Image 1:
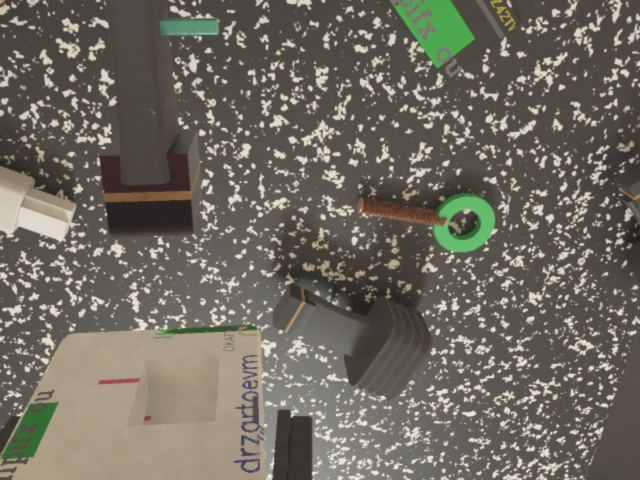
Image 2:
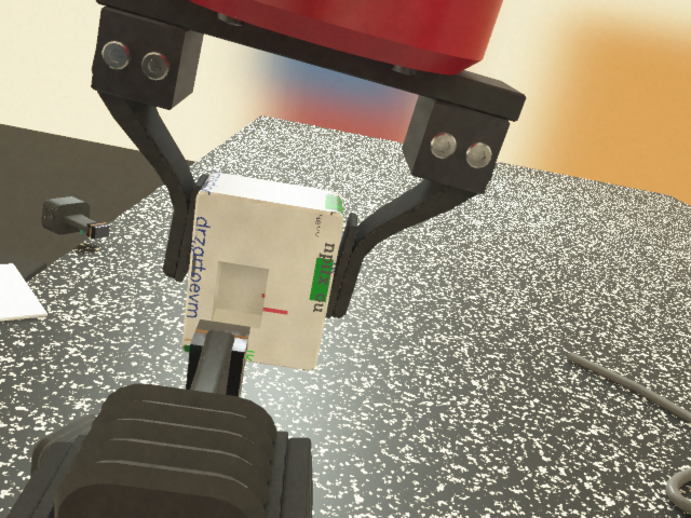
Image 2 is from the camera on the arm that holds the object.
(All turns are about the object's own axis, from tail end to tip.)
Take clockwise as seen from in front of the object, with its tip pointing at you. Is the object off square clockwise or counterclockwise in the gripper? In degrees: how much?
11° counterclockwise

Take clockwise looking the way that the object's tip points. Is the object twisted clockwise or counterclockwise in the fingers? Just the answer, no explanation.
clockwise
